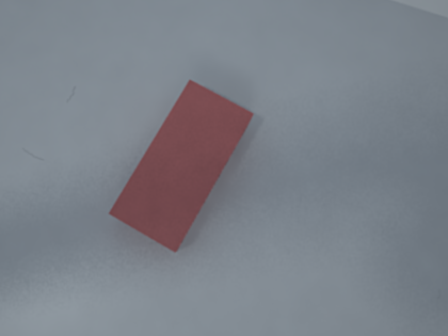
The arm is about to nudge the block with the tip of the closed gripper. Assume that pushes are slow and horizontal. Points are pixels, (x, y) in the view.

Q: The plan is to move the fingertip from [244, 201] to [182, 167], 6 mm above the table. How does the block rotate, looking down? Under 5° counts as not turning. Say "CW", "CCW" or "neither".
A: neither
